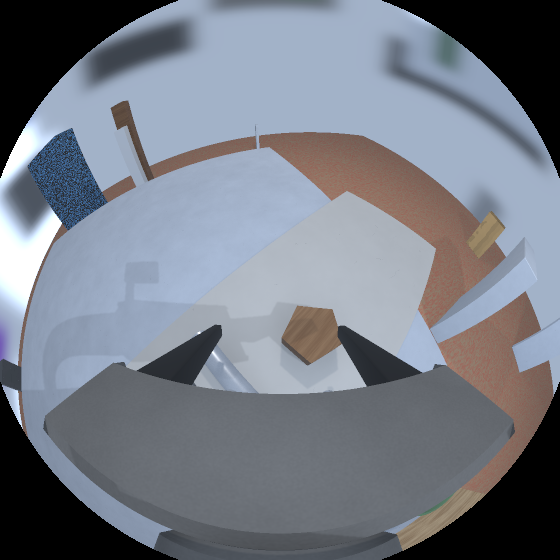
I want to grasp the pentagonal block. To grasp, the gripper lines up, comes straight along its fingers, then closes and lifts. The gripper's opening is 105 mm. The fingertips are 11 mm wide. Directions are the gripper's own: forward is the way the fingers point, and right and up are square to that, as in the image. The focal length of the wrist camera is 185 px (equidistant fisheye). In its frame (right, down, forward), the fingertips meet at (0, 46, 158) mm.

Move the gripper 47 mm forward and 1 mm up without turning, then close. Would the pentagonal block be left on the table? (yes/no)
yes

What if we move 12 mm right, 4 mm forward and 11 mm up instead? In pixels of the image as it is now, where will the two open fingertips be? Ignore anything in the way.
(234, 317) and (349, 317)

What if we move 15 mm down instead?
(223, 344) and (335, 345)

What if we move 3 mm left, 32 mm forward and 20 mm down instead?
(229, 334) and (325, 335)
